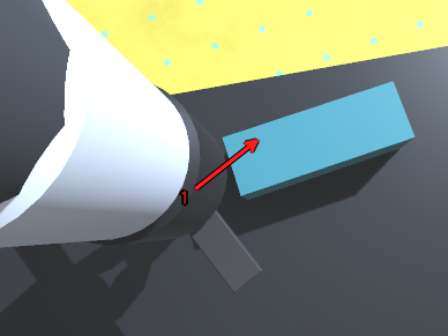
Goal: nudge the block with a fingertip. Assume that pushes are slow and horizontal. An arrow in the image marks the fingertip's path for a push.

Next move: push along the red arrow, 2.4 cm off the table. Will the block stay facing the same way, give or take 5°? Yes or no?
No
